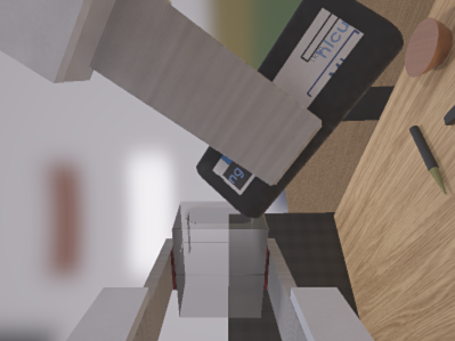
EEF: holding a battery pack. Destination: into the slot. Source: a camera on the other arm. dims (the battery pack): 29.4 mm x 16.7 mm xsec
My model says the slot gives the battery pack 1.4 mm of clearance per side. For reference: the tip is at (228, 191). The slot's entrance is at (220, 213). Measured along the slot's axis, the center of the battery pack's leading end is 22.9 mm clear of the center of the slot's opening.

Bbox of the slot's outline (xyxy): [186, 205, 253, 222]
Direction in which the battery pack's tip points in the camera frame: [-0.55, 0.72, 0.42]
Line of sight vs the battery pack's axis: 70°
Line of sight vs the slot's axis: 64°
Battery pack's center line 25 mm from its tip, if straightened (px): (229, 118)
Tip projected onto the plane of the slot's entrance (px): (227, 245)
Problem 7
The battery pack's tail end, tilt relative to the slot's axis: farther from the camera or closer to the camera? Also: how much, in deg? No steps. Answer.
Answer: 3° closer
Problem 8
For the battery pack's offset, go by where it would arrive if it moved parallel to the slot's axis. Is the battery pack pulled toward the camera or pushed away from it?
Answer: pulled
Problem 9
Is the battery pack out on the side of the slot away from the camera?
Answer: No
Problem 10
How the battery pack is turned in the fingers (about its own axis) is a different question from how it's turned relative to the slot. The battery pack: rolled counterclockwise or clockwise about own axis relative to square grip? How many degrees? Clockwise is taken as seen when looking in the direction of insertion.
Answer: 30° clockwise
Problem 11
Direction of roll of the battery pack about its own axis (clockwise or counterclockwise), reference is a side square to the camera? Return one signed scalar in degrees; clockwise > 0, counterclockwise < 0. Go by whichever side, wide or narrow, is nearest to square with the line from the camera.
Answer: 16
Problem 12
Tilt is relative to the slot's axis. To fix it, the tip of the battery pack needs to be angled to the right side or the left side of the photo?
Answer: It needs to be angled to the right side.
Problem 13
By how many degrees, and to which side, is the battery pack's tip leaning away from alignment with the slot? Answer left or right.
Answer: 33 degrees, left
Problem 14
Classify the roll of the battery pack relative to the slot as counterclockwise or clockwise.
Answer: Clockwise
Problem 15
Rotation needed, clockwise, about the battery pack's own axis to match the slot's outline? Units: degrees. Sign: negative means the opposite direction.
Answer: -31
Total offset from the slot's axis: 29 mm
